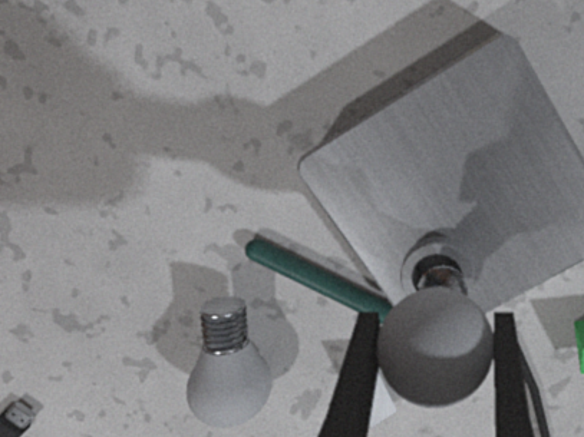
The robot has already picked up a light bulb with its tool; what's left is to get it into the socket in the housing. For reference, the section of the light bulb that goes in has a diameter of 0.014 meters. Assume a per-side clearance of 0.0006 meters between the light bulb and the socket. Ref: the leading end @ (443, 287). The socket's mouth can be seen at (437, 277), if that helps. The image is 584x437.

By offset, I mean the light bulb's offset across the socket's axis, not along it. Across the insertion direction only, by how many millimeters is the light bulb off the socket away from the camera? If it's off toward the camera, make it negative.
-1.3 mm
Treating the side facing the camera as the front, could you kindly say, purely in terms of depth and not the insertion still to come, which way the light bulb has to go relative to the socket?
Toward the back
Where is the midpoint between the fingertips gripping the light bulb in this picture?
(437, 327)
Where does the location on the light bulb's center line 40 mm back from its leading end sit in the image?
(433, 371)
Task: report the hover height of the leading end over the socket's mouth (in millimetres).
8.6 mm
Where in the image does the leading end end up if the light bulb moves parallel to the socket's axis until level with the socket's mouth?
(445, 274)
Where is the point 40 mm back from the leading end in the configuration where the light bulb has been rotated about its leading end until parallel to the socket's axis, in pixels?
(432, 372)
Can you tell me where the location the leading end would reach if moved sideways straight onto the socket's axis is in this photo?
(435, 290)
